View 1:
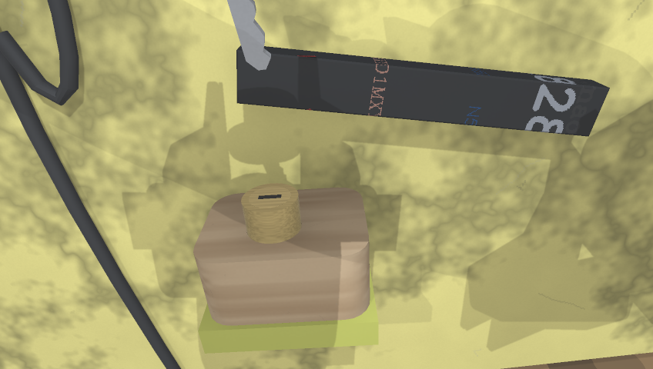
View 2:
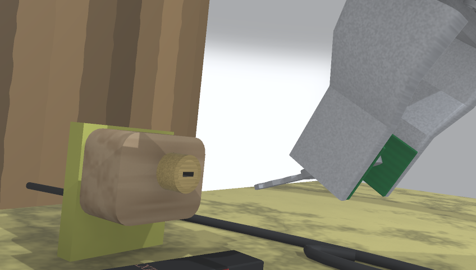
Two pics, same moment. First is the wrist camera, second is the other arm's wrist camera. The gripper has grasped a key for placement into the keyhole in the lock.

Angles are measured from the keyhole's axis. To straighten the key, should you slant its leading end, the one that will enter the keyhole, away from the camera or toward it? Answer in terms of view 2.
away

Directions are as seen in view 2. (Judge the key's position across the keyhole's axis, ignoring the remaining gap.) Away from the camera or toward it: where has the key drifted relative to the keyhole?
Toward it

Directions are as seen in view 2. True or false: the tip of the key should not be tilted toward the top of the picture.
False

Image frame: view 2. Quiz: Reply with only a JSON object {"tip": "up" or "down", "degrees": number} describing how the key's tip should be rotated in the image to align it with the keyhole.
{"tip": "up", "degrees": 20}

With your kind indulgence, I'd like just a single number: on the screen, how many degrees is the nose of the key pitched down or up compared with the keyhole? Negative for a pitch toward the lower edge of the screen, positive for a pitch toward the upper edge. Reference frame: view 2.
-20°
